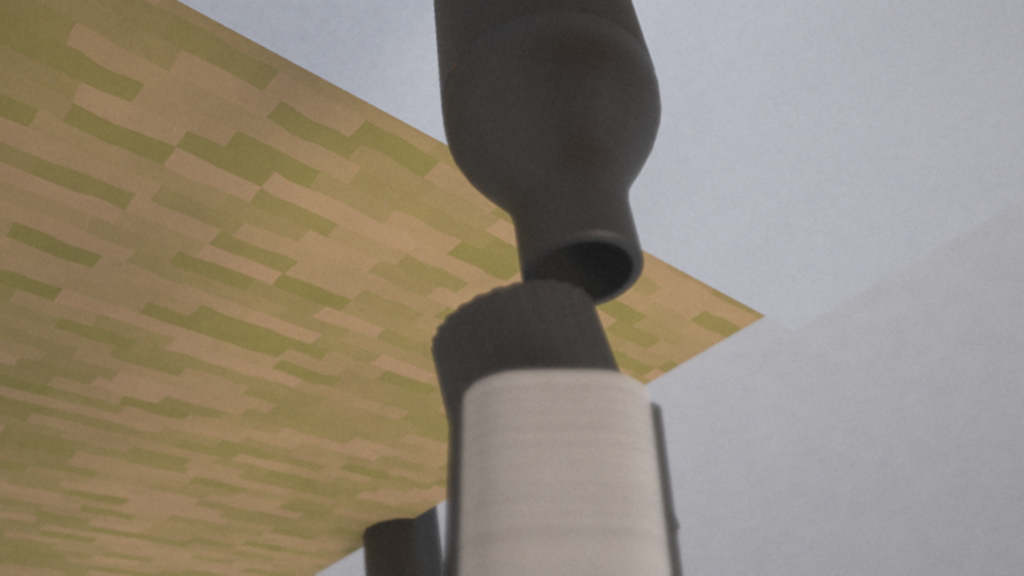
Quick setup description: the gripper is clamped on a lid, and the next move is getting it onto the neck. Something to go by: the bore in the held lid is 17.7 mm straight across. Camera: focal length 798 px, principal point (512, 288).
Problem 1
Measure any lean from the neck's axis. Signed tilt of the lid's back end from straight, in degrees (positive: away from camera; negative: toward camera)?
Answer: +2.8°
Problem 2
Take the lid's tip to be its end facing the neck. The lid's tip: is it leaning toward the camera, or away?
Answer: toward
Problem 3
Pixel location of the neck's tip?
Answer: (583, 274)
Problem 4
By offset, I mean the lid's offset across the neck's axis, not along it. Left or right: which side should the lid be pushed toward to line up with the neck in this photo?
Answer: right
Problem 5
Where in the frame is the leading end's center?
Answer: (514, 331)
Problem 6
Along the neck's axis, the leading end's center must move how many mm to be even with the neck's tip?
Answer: 7.2 mm
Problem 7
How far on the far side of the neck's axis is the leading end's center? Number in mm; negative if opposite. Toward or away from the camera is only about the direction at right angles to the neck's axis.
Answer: +0.6
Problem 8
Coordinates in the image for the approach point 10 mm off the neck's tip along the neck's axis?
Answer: (595, 334)
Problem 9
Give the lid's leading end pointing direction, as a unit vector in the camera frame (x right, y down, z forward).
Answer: [-0.25, -0.79, 0.56]
